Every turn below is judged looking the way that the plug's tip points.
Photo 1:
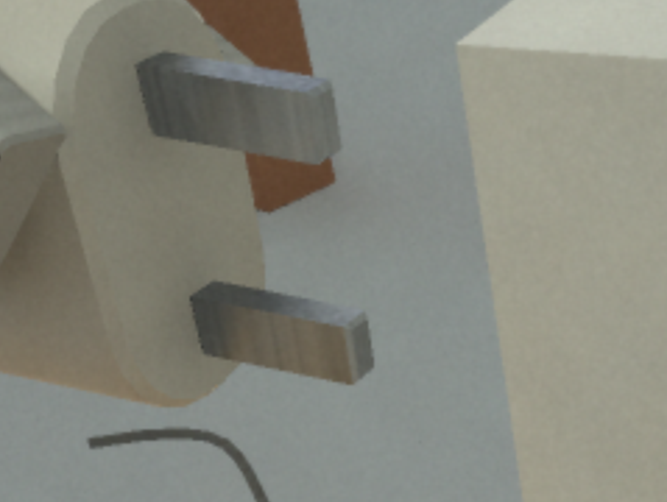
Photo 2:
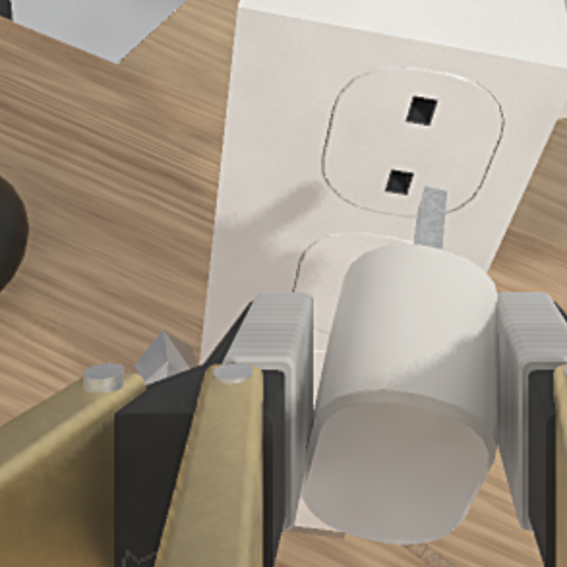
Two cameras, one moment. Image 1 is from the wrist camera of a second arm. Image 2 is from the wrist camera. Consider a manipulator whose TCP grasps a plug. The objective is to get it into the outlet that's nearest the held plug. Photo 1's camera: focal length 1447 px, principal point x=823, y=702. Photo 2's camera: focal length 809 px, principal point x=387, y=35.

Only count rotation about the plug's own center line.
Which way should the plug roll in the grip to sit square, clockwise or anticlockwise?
anticlockwise

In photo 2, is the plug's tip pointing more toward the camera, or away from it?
away

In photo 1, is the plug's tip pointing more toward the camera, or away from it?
toward
